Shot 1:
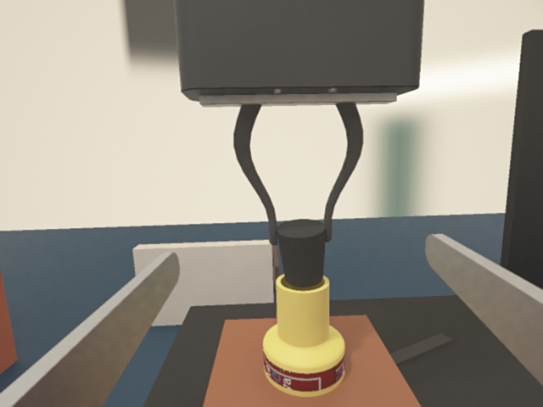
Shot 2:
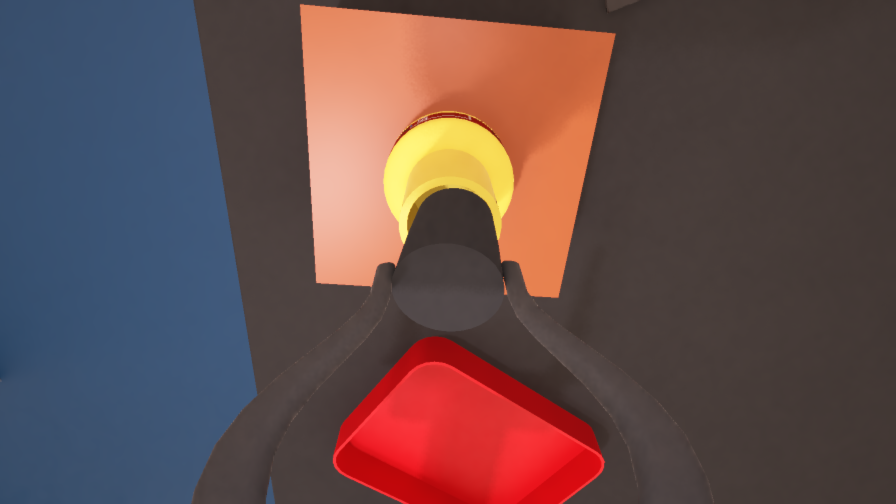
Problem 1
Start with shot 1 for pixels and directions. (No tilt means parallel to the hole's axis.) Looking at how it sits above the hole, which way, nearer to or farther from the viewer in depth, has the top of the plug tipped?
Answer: Toward the viewer
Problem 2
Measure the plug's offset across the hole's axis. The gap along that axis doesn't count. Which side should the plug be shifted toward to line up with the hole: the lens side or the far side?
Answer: the lens side
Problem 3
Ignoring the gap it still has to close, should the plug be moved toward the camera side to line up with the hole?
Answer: Yes
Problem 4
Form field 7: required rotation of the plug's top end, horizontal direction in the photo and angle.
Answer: Right, 3°
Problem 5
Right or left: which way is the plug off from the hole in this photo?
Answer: It's off to the right.
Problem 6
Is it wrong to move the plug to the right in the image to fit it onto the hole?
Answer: Yes
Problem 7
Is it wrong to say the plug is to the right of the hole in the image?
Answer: No
